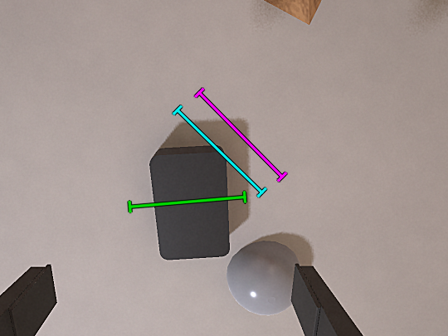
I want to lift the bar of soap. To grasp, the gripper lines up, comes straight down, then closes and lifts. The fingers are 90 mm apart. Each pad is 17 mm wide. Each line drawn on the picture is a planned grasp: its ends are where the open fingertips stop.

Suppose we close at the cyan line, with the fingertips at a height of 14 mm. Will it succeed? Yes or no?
No
